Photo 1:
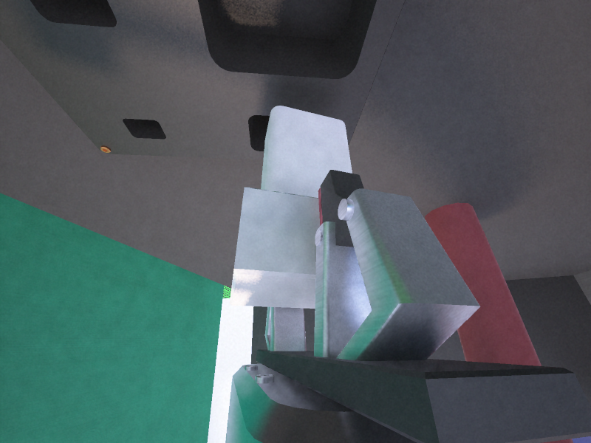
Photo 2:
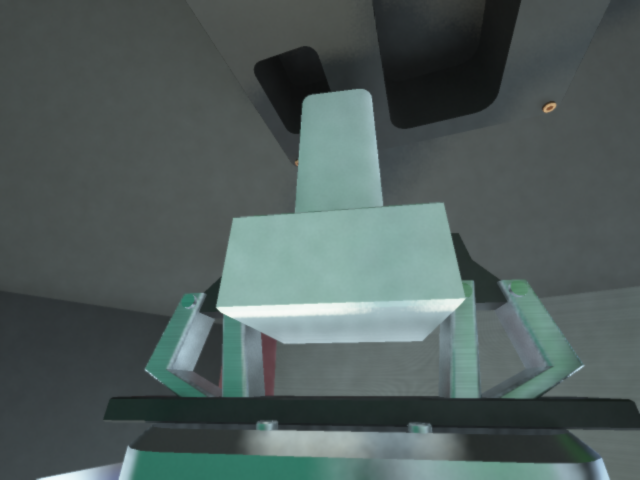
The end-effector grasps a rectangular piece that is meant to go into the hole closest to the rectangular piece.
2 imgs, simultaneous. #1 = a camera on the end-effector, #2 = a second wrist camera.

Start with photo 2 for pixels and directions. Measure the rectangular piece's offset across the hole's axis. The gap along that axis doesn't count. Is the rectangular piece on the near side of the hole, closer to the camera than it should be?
No

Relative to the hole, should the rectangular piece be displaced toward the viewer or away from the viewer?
Toward the viewer

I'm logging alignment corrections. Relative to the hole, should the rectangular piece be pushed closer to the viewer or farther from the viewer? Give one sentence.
It should be pushed closer to the viewer.

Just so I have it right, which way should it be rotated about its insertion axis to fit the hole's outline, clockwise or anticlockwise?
Anticlockwise

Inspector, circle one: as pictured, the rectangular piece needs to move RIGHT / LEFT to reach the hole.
Left

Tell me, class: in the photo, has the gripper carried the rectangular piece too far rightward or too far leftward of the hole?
It has carried it too far rightward.

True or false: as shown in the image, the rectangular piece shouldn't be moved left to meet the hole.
False

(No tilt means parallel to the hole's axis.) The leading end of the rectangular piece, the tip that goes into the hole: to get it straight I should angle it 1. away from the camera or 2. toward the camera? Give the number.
2

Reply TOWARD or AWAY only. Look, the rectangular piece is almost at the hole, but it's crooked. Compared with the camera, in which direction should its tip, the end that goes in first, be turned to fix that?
TOWARD
